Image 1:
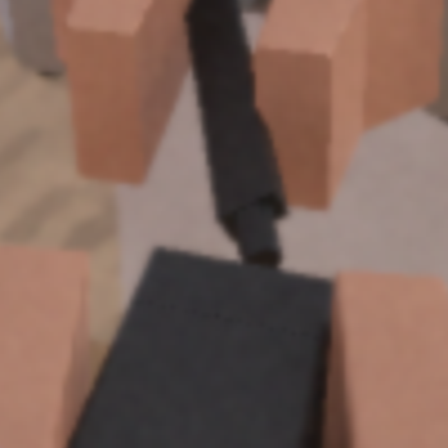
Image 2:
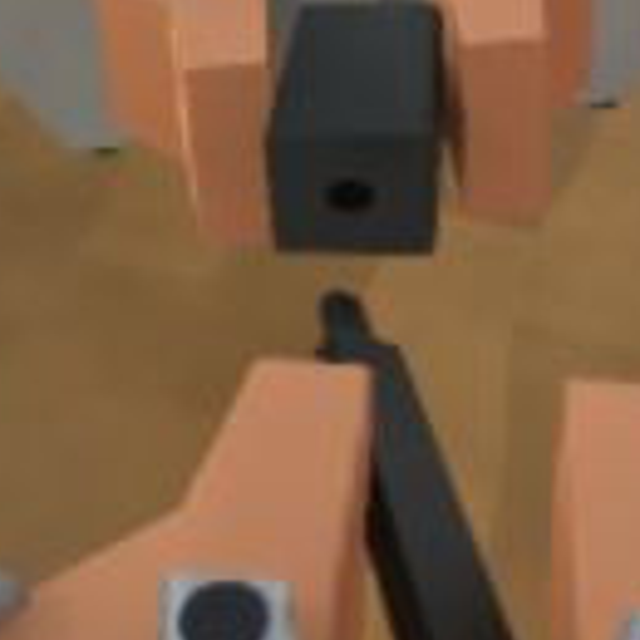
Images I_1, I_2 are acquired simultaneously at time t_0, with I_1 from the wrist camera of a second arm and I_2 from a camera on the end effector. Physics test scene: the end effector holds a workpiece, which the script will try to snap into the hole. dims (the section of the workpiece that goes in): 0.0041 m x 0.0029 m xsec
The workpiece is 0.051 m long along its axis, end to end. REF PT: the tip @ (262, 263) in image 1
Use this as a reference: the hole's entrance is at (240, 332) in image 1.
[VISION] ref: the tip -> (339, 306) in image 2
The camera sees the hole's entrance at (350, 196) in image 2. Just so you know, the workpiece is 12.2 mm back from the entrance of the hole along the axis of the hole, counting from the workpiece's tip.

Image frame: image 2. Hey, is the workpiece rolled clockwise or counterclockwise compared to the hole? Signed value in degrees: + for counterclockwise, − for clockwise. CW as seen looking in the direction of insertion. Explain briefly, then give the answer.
Across its tip, its midline runs from (319, 299) to (360, 312)
Matched to the hole, that would run from (316, 310) to (363, 301)
So it's rolled about 31° clockwise
Answer: -31
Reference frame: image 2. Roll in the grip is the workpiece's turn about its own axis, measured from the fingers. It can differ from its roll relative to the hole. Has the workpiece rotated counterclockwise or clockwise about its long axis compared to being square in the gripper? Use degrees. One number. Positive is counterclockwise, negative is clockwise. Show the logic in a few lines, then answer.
Across its tip, its midline runs from (319, 299) to (360, 312)
Square in the fingers, that would run from (316, 309) to (363, 303)
So it's rolled about 27° clockwise
Answer: -27
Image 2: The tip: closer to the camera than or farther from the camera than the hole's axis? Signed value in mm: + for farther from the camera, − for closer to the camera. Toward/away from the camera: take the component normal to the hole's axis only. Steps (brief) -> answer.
Image 2: tip at (339, 306), hole at (350, 196)
Image 1: tip at (262, 263), hole at (240, 332)
Let g be the gap along the axis, d the offset away from image 2's camera, and s the offset to the right in image 2
s ≈ 0.8 mm
In image 2 it looks 9.1 mm out along the axis: 0.6 g + 0.8 d = 9.1
In image 1 it looks 6.2 mm out along the axis: 0.65 g - 0.71 d - 0.28 s = 6.2
Solving: g = 12.3 mm, d = 2.2 mm
Answer: 2.2
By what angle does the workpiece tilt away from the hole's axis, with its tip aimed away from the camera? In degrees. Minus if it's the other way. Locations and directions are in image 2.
8
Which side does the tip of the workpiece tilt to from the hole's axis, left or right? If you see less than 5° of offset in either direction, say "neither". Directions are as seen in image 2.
left
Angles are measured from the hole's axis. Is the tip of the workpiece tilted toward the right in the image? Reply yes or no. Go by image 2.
no
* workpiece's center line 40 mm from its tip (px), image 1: (216, 32)
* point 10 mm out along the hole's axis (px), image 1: (262, 257)
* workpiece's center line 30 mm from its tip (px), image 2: (434, 584)
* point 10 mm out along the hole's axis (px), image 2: (337, 267)
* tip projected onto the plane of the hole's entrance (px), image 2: (355, 216)
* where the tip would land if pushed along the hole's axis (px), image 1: (235, 354)
